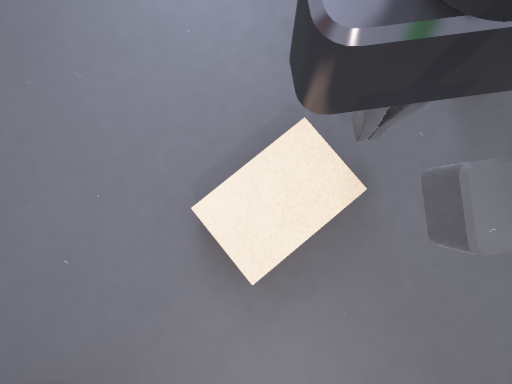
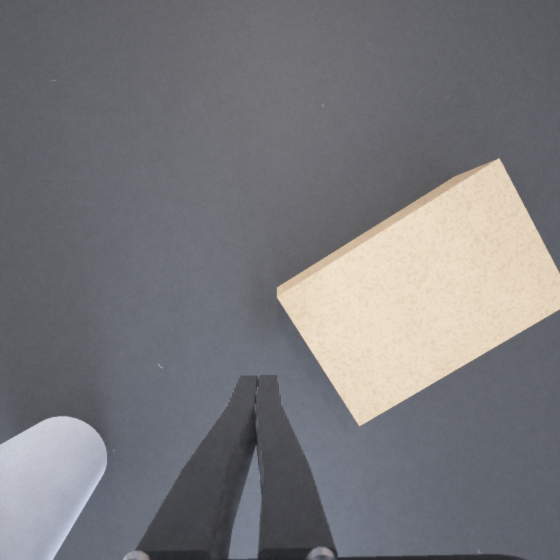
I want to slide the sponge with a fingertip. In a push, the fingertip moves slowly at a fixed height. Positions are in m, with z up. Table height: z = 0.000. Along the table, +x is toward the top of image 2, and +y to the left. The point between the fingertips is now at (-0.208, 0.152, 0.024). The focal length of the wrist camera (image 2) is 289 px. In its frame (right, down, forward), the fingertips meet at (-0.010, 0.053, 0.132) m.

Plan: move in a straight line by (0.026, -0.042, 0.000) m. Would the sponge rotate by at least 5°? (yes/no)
no
